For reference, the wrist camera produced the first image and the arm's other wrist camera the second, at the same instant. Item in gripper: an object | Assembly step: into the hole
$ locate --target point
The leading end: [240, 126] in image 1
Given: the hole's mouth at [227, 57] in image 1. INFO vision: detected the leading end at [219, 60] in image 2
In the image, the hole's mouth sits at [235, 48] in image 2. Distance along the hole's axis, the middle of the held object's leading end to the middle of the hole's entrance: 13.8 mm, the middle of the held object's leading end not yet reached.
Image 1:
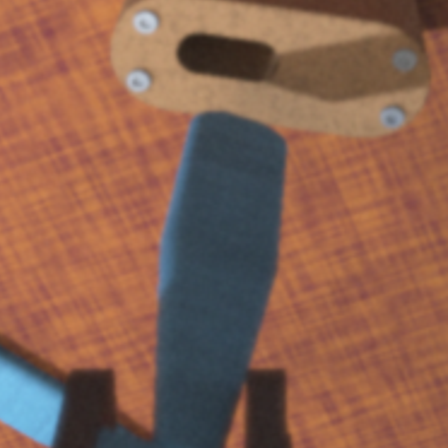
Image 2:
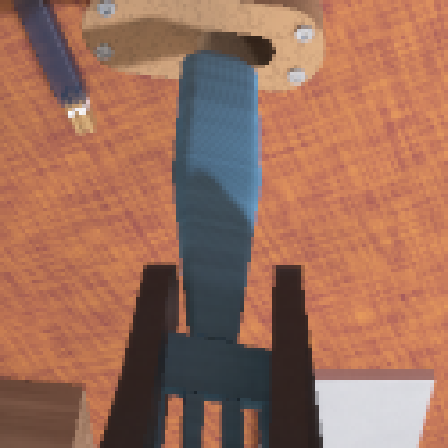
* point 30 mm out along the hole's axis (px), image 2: [230, 126]

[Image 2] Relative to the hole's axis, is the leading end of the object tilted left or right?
left
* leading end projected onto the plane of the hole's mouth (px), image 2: [222, 27]
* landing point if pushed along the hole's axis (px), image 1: [243, 86]
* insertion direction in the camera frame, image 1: [0.02, -0.37, 0.93]

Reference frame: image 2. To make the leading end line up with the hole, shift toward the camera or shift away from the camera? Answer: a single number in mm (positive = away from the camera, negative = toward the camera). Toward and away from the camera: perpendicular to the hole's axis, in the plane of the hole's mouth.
5

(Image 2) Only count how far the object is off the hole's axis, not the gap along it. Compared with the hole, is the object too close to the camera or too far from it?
Too close

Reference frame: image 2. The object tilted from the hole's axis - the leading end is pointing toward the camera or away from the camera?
toward
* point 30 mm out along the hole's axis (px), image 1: [216, 149]
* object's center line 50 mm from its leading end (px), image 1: [209, 316]
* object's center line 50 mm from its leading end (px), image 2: [215, 228]

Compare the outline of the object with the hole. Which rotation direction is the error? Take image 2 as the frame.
Clockwise

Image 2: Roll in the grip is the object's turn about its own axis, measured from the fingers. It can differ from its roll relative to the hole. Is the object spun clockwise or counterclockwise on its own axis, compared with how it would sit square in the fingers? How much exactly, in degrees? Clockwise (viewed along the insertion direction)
clockwise, 18 deg

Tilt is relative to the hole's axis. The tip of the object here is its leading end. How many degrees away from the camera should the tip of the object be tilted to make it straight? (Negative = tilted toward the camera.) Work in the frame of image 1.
-2°

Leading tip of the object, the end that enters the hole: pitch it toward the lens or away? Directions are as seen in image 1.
Toward the lens
